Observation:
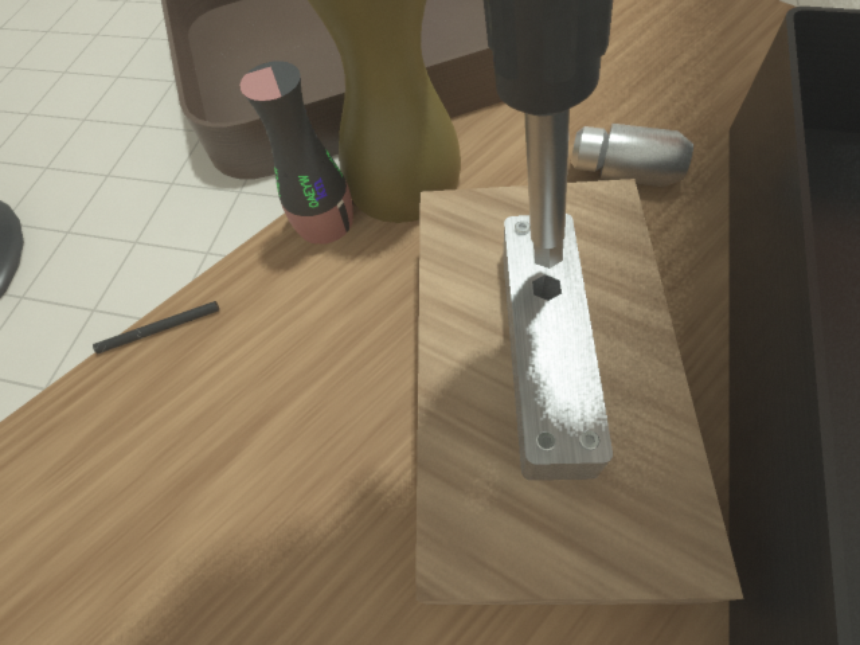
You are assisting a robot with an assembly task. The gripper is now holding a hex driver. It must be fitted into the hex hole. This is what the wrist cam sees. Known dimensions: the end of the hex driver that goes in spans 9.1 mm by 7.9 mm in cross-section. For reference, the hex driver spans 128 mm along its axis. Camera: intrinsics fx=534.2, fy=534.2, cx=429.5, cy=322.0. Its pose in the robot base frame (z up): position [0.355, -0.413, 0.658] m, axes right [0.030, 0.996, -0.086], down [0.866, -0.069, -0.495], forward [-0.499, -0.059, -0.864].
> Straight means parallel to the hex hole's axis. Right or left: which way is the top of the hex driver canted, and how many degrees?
Left, 6 degrees
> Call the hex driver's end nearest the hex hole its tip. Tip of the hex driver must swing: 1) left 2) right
1
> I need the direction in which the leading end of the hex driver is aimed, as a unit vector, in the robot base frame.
[0.00, 0.11, -0.99]
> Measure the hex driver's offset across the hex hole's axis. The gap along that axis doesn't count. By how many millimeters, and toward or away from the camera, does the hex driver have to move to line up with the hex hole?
4 mm toward the camera.
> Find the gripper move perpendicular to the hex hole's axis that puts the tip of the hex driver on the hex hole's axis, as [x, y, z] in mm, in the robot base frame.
[4.4, 0.1, 0.0]
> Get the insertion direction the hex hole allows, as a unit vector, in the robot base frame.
[0.00, 0.00, -1.00]
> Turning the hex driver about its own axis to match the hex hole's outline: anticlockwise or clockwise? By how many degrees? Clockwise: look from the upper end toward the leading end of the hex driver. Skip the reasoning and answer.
0°
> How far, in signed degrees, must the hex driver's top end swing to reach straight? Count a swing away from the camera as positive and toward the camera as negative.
+2°
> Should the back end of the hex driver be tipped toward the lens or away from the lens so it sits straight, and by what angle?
Away from the lens, 2°
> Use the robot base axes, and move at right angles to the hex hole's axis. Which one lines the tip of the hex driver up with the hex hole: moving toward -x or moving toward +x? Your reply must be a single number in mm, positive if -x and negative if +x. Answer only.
-4
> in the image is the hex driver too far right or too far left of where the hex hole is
too far left
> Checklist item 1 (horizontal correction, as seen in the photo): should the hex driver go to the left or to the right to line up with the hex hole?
Right
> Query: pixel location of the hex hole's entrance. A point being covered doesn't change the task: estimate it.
(547, 287)
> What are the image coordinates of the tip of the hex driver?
(547, 256)
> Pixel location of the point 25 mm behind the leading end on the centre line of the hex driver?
(547, 196)
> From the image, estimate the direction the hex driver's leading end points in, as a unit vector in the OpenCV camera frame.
[0.19, 0.49, 0.85]
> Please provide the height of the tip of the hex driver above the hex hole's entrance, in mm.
9
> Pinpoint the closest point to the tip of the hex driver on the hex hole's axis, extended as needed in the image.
(550, 269)
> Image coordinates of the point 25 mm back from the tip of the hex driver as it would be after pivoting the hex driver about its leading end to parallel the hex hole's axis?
(558, 195)
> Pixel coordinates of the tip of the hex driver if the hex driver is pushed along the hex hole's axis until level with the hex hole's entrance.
(544, 275)
